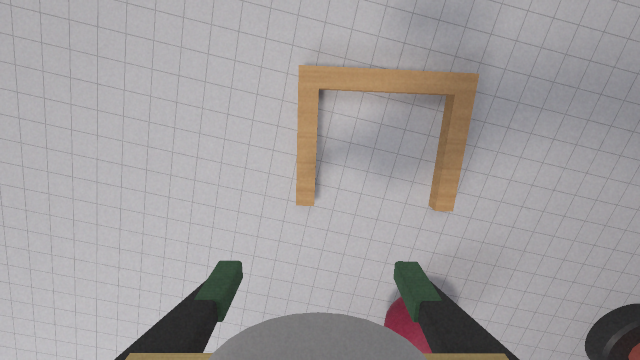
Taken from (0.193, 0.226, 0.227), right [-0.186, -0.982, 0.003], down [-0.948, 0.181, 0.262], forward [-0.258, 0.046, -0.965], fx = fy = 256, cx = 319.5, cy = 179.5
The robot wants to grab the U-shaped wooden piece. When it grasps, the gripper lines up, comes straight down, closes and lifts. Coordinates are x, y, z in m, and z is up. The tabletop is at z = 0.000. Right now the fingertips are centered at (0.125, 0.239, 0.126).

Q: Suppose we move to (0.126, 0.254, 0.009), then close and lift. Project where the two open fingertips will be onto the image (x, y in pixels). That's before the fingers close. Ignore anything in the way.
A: (263, 192) and (339, 192)

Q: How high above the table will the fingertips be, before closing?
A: 0.009 m

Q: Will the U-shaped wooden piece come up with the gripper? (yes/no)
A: yes

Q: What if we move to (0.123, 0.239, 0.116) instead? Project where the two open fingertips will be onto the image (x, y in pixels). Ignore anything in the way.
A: (249, 261) and (388, 261)

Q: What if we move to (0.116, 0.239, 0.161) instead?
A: (218, 358) and (427, 358)

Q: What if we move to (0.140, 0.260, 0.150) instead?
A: (152, 282) and (348, 283)

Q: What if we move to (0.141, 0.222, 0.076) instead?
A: (284, 193) and (394, 194)

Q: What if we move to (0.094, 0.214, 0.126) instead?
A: (311, 315) and (453, 316)

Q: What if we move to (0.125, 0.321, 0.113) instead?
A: (94, 280) and (227, 281)

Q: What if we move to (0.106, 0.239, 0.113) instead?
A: (259, 285) and (390, 286)

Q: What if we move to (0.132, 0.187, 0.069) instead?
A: (342, 194) and (447, 194)
